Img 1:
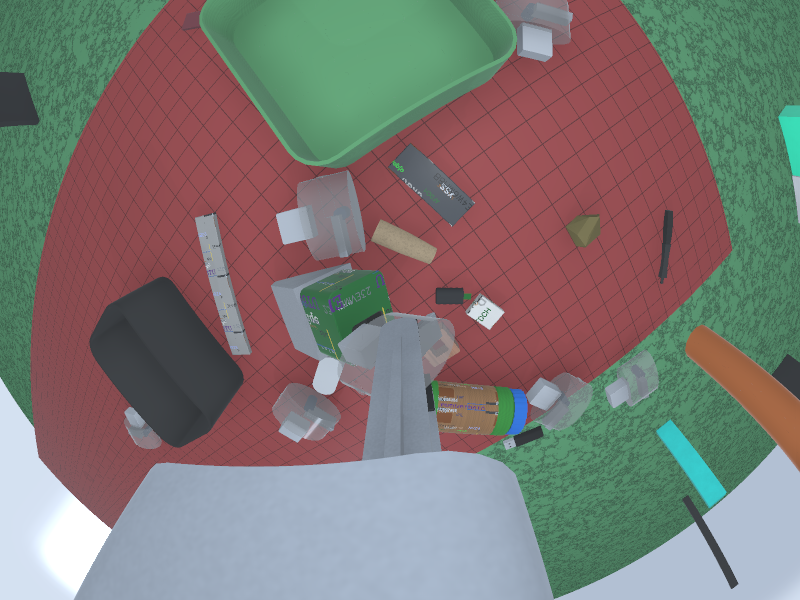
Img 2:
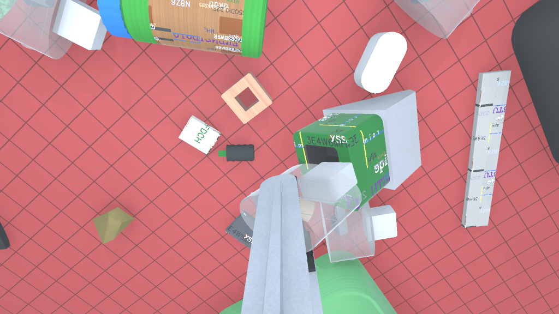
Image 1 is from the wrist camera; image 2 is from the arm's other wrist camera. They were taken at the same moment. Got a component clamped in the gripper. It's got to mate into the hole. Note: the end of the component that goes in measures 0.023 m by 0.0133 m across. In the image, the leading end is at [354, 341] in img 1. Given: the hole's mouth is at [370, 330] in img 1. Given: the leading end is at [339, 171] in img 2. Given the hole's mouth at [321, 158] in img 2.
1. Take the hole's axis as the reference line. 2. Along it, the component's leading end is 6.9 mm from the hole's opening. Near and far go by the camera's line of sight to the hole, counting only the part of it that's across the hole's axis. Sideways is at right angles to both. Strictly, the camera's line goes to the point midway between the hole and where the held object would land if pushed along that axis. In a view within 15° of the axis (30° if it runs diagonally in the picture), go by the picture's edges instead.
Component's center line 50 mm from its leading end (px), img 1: [412, 357]
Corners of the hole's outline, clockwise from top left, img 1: [352, 328], [381, 310], [387, 331], [359, 350]
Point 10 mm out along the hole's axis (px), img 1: [380, 332]
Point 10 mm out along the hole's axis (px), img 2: [311, 165]
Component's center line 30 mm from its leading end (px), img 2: [307, 196]
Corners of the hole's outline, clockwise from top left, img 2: [304, 145], [335, 149], [340, 173], [309, 167]
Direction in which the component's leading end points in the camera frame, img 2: [0.70, -0.43, 0.57]
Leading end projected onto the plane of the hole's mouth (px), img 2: [346, 166]
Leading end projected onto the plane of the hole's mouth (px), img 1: [347, 339]
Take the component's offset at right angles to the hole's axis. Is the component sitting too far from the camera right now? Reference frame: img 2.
No
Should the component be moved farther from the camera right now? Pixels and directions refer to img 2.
Yes
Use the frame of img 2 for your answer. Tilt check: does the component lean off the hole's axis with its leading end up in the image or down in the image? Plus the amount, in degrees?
Up, 2 degrees
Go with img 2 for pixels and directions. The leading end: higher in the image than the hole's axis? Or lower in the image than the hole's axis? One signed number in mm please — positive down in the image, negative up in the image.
12.9
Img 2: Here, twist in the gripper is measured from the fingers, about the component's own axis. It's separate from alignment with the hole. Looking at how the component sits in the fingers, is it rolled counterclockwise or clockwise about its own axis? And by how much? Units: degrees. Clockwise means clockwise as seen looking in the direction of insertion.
Counterclockwise, 7 degrees
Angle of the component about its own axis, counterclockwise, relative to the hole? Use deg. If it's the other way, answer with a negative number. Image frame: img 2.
7
